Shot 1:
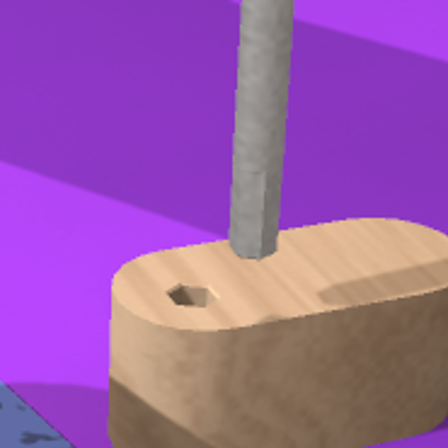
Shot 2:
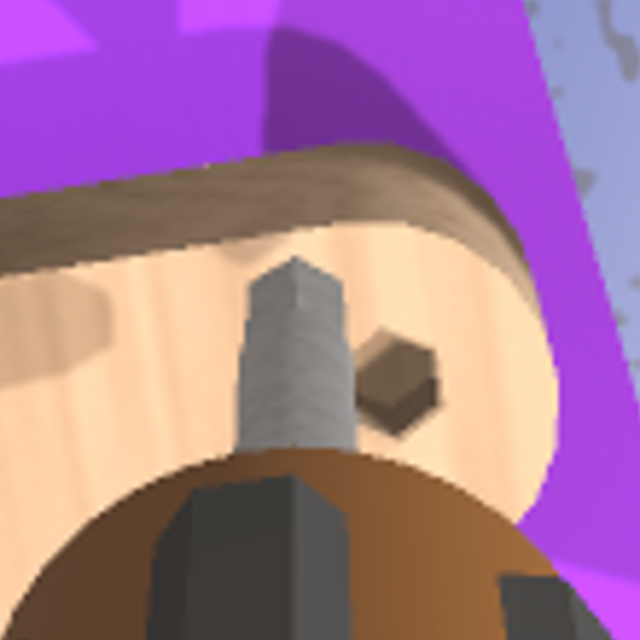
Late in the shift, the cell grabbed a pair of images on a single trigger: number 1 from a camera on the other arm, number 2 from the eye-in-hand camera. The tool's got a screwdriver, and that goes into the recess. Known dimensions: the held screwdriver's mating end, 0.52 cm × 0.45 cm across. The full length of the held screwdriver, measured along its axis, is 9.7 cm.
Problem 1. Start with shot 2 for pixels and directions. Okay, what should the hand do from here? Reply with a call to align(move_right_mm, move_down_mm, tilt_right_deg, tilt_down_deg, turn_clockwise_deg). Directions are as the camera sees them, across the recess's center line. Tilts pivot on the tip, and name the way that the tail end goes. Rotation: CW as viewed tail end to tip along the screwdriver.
align(4.6, 5.7, 0, -1, -8)
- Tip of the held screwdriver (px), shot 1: (252, 250)
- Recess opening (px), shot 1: (192, 294)
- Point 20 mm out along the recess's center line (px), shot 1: (201, 122)
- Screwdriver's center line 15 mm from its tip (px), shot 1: (260, 115)
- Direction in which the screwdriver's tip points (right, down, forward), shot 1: [-0.05, 0.82, 0.57]
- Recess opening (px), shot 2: (387, 386)
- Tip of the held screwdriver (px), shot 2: (295, 308)
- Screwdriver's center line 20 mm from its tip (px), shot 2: (295, 430)
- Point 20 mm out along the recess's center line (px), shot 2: (397, 504)
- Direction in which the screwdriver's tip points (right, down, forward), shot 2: [0.05, -0.42, 0.90]
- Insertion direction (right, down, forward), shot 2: [0.05, -0.41, 0.91]
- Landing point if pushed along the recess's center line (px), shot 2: (295, 268)
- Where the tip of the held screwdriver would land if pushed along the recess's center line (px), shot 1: (248, 316)

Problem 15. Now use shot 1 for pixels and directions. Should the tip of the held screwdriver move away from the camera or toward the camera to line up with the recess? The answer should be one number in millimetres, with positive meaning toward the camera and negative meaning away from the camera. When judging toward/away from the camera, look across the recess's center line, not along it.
-4.2

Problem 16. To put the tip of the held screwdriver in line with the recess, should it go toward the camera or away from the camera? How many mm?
Away, 4.2 mm
